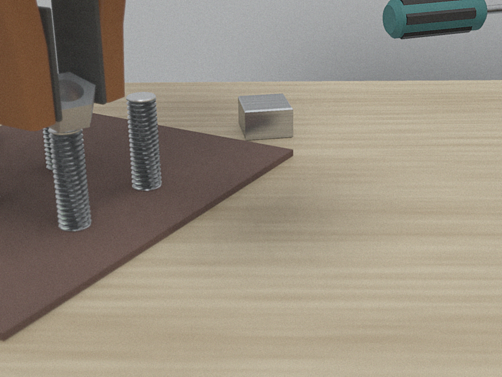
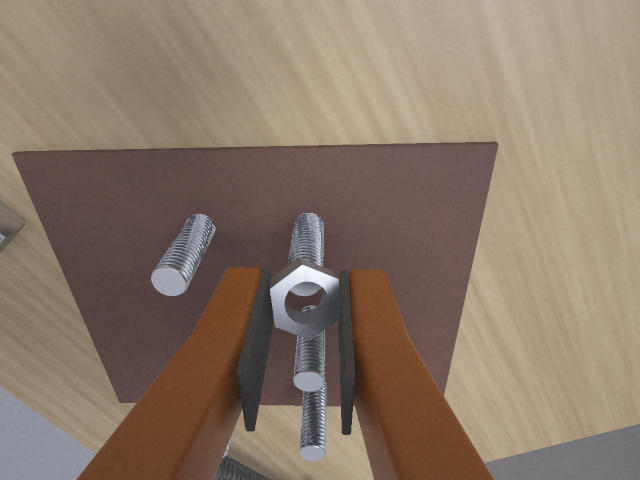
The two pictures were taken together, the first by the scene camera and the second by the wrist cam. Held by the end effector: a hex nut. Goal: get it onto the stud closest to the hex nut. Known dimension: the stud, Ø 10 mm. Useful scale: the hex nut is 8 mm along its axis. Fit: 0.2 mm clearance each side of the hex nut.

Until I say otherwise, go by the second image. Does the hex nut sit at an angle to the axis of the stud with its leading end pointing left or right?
left
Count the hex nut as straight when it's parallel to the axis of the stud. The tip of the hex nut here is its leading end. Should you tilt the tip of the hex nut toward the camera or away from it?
toward
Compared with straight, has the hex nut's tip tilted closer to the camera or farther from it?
Farther from the camera.
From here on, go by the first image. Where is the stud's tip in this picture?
(65, 127)
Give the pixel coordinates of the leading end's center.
(63, 114)
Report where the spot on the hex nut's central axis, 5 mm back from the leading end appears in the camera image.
(64, 100)
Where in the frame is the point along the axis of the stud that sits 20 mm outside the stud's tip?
(58, 60)
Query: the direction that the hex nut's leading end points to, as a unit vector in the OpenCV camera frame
[-0.19, 0.74, 0.65]
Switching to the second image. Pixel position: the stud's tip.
(303, 282)
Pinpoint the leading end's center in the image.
(303, 292)
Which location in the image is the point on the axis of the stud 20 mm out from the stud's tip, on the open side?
(298, 337)
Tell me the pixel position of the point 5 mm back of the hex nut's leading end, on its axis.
(305, 298)
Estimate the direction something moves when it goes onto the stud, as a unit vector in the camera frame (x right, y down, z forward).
[0.04, -0.52, 0.86]
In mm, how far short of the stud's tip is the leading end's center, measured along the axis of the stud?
4.0 mm
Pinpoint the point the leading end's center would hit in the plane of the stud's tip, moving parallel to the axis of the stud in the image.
(304, 282)
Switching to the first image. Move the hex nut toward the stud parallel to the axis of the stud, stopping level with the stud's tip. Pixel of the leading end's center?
(65, 127)
